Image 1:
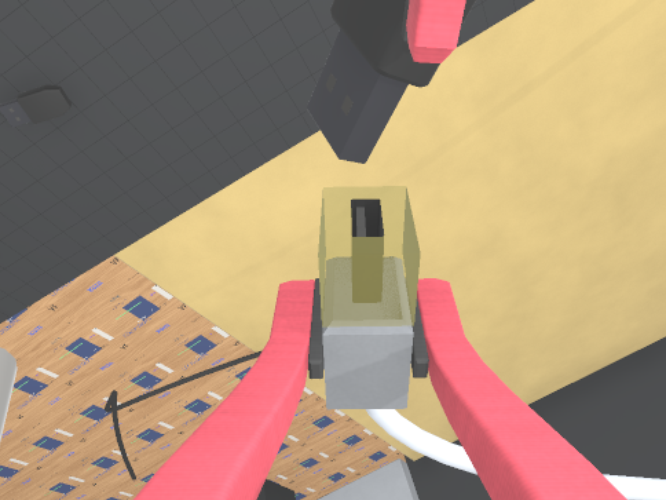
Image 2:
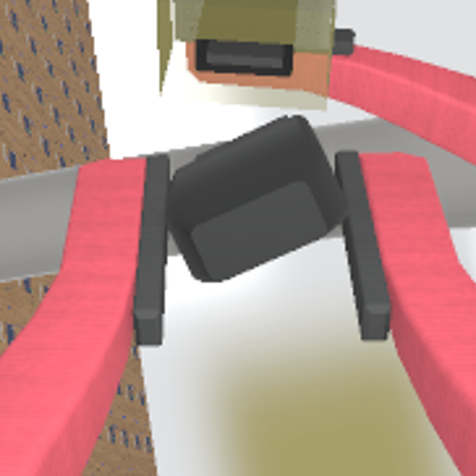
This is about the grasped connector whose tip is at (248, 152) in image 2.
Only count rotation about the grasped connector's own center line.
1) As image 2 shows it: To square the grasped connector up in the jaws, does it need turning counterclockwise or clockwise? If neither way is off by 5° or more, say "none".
Clockwise
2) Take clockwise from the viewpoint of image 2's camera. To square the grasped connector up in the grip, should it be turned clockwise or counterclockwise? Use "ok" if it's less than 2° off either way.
Clockwise
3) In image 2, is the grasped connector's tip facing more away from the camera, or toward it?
Away
